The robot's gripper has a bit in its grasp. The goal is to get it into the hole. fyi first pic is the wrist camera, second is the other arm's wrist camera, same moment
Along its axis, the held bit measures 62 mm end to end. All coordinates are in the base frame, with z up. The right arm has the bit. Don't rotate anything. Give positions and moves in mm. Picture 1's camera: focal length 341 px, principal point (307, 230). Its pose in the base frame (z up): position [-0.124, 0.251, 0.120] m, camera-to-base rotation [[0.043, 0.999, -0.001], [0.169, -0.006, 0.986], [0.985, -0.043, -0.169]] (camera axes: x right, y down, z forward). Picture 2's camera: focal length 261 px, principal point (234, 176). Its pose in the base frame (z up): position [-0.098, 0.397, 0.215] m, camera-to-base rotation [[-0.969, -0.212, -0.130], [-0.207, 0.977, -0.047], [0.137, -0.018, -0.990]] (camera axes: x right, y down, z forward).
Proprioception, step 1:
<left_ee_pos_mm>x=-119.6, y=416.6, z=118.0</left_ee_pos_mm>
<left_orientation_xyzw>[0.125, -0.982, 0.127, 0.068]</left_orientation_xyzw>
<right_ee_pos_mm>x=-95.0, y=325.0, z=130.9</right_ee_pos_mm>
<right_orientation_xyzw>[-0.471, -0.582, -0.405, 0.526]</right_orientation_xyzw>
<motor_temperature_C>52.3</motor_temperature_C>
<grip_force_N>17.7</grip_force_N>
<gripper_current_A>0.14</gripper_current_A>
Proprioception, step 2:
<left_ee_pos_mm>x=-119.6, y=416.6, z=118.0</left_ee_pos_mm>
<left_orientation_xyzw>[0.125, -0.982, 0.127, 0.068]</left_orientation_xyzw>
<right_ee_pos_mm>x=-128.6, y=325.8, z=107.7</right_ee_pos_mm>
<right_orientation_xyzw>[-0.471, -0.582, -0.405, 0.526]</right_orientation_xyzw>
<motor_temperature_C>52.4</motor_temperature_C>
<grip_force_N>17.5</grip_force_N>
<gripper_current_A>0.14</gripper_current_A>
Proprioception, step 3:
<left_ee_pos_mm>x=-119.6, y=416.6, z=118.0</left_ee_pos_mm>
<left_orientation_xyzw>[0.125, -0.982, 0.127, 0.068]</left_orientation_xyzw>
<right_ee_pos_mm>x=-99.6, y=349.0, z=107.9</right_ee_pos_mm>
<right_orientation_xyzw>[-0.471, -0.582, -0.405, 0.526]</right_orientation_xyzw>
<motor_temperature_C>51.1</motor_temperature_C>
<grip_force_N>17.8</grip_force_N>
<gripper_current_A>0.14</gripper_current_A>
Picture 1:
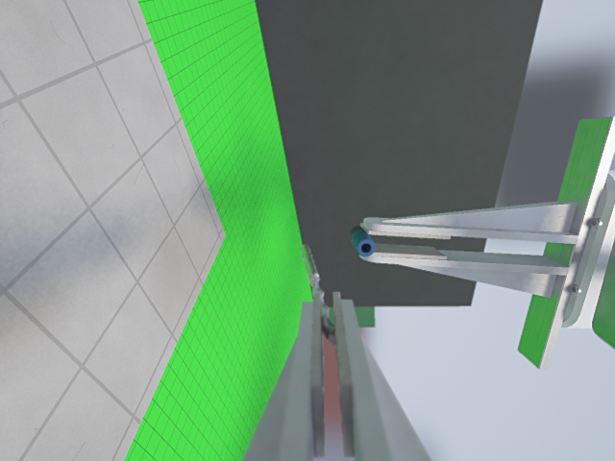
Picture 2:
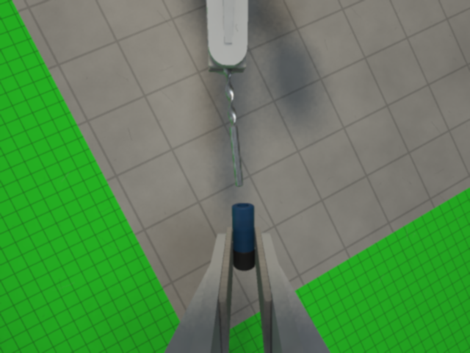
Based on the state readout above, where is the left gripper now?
x=-119.6, y=416.6, z=118.0

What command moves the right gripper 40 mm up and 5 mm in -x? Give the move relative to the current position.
x=-5.0, y=0.0, z=40.0

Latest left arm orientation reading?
[0.125, -0.982, 0.127, 0.068]
